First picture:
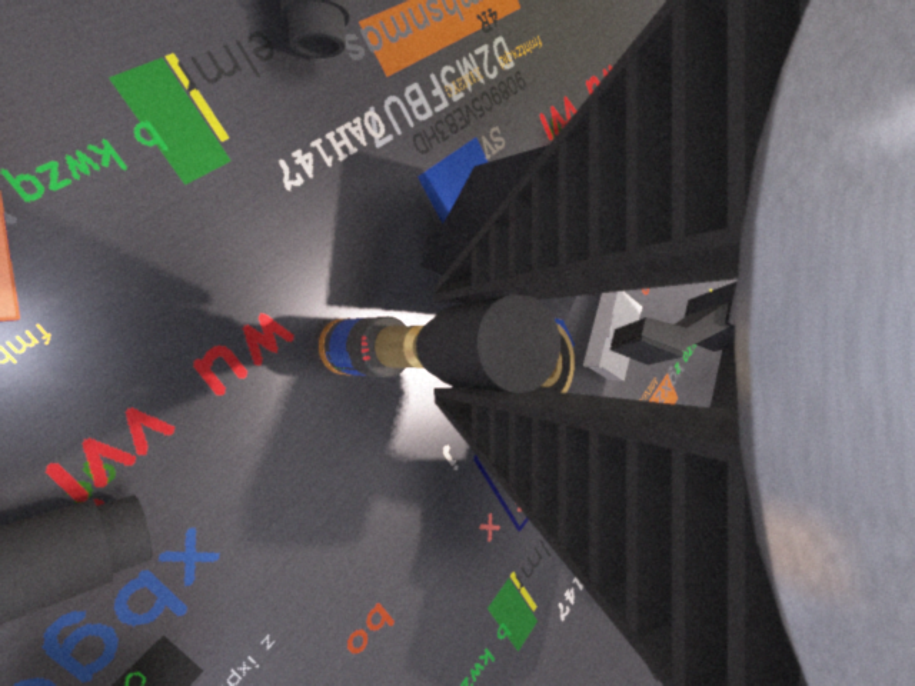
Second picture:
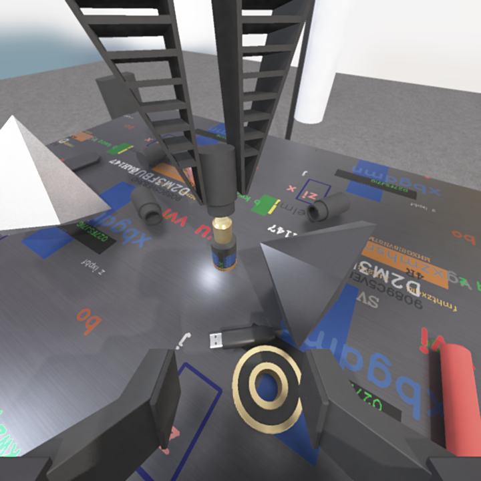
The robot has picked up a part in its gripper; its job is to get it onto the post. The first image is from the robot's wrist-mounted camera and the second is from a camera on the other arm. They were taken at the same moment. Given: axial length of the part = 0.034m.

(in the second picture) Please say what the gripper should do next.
Swing the part's tail end 2° right and 13° towards the camera, pivoting on its leading end. Then push it straight on.
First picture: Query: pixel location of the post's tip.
(426, 346)
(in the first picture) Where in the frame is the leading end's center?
(444, 347)
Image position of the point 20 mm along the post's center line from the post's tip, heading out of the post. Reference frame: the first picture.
(477, 347)
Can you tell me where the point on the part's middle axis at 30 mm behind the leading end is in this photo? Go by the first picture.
(509, 343)
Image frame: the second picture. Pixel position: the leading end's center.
(221, 210)
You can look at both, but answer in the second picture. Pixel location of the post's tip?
(222, 220)
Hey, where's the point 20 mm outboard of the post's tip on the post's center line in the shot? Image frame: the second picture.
(220, 193)
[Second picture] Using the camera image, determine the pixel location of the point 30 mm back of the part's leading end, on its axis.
(215, 157)
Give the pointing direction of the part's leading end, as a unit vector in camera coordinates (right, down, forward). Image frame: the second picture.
[0.04, 0.79, 0.61]
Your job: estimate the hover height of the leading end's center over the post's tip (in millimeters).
7.8 mm
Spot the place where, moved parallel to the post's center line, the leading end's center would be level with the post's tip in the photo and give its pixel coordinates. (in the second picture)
(222, 220)
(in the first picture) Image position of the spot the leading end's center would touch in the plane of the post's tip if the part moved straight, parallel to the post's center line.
(426, 346)
